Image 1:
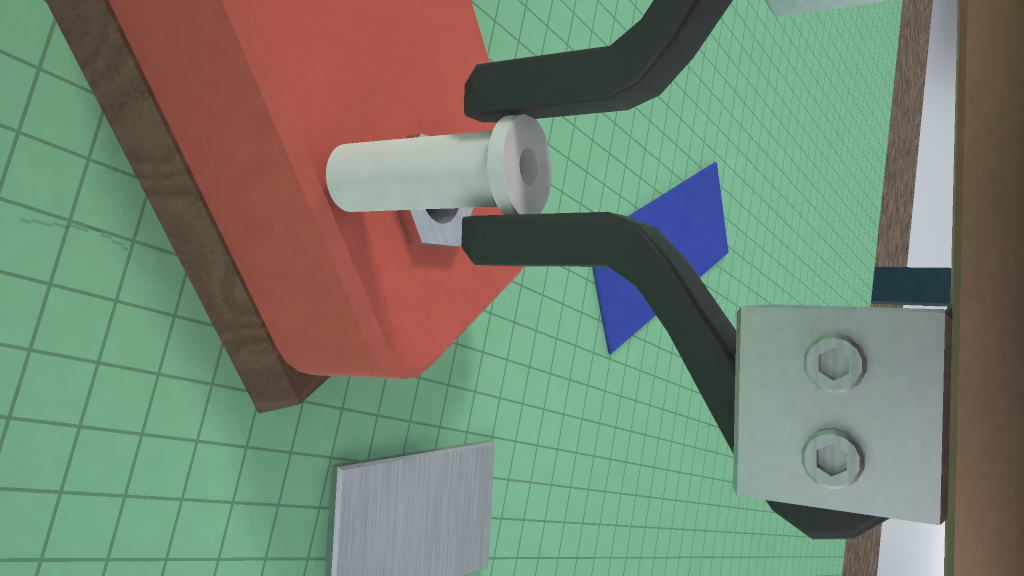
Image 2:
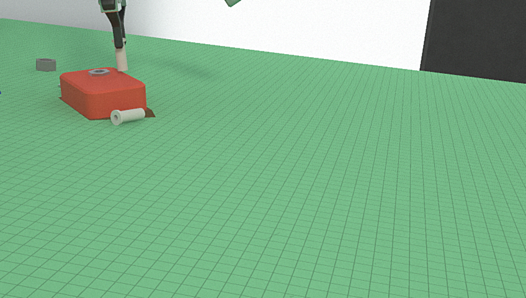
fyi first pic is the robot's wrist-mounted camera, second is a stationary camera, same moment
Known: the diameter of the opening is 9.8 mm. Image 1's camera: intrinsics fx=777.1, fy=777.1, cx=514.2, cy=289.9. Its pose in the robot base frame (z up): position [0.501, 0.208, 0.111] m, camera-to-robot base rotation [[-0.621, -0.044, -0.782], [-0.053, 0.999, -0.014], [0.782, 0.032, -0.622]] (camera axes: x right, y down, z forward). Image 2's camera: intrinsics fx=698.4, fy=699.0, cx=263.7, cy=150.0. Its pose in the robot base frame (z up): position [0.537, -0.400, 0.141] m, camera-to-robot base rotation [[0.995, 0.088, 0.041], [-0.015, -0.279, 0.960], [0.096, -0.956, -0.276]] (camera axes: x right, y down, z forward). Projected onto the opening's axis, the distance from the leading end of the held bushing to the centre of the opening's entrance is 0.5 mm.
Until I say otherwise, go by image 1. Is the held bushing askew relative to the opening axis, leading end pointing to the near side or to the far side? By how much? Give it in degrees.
near side, 3.2 degrees
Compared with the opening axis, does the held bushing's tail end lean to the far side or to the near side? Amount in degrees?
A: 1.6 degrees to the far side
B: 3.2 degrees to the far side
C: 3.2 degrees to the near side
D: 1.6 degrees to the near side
B
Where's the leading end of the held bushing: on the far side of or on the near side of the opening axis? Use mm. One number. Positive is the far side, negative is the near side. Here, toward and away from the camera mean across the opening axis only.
-19.8
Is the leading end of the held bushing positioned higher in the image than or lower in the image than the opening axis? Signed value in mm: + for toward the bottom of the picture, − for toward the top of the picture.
-3.5
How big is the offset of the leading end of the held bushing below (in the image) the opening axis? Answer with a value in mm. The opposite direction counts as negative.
-3.5
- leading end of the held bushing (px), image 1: [349, 178]
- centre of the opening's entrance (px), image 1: [441, 191]
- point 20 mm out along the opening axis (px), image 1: [554, 178]
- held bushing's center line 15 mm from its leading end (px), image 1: [444, 172]
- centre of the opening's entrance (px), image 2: [99, 71]
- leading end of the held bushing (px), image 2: [122, 70]
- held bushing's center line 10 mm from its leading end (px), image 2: [121, 58]
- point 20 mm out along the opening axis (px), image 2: [97, 48]
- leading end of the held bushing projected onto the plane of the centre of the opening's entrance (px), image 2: [122, 70]
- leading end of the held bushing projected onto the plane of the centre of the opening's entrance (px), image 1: [346, 178]
